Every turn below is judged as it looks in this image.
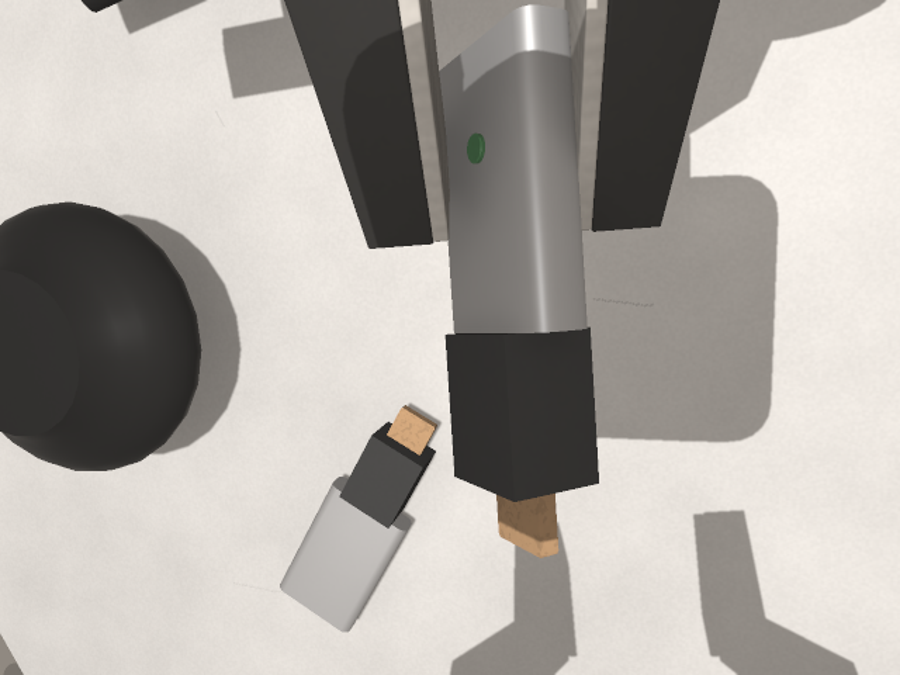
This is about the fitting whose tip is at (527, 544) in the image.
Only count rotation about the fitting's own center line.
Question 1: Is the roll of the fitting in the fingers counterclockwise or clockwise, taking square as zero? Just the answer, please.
counterclockwise
